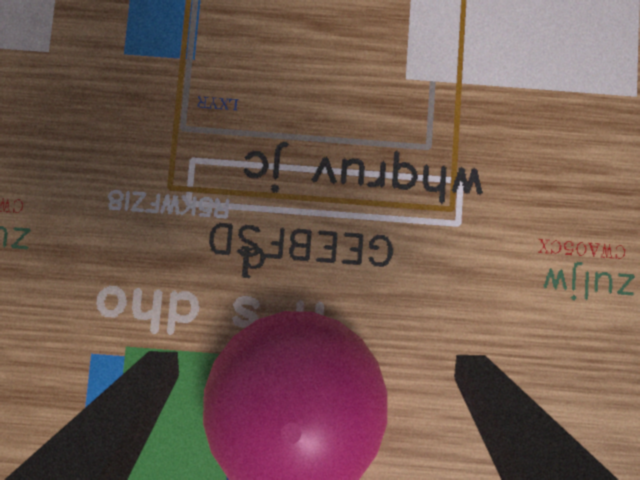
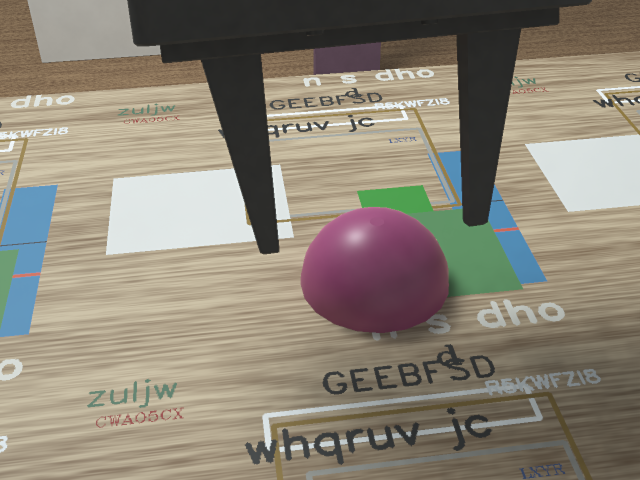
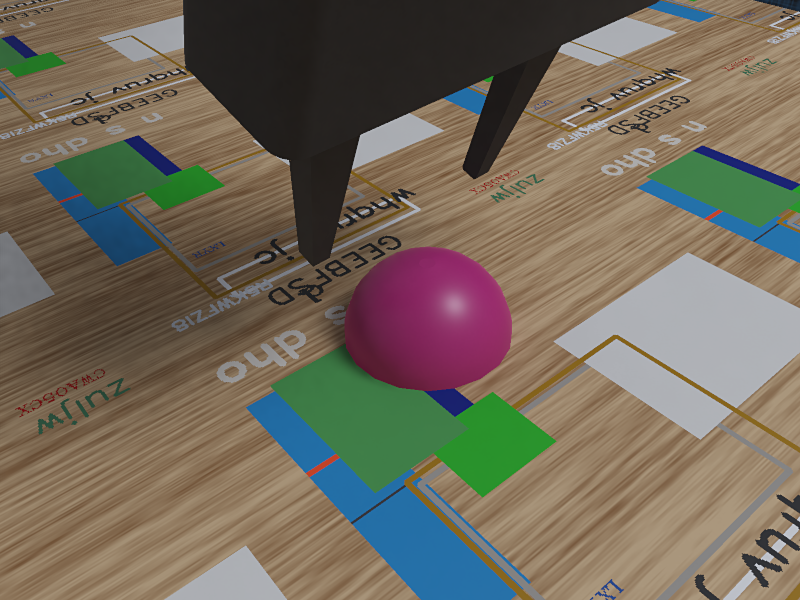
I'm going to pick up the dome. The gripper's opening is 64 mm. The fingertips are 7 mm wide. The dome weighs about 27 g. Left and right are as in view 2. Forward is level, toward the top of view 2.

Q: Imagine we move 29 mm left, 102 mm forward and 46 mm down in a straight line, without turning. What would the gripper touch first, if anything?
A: The table
